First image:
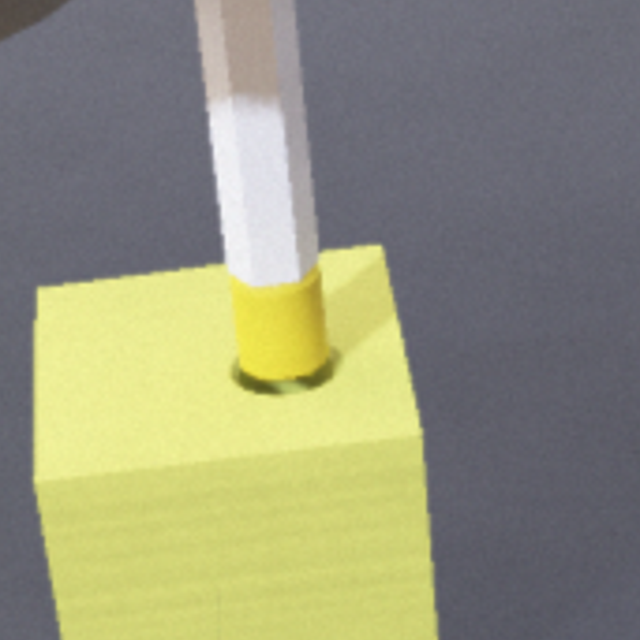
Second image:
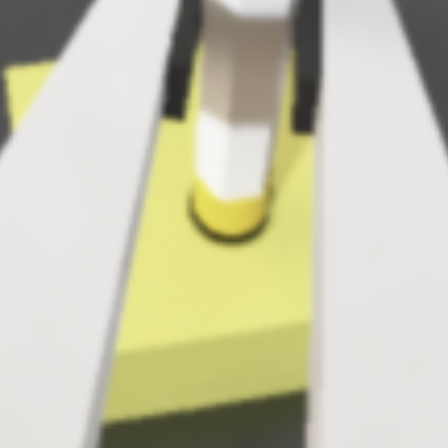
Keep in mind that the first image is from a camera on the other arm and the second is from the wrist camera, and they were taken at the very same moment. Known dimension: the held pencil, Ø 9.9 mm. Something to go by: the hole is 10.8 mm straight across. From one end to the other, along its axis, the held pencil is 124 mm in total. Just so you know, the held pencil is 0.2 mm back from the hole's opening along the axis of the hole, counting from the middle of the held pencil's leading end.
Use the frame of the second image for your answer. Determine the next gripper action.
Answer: It's lined up and straight, so guide it straight in.
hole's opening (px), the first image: (286, 366)
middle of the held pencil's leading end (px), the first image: (284, 363)
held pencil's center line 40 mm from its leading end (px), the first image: (247, 26)
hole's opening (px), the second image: (232, 205)
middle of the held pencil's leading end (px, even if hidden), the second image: (231, 203)
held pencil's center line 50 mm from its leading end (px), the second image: (249, 19)
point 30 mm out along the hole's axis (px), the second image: (243, 108)
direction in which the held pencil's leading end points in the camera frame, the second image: [-0.04, 0.54, 0.84]
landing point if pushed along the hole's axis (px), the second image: (231, 203)
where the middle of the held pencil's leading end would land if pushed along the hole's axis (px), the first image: (285, 365)
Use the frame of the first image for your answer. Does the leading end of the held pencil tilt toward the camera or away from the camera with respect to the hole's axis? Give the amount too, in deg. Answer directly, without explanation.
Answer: away, 0.2°
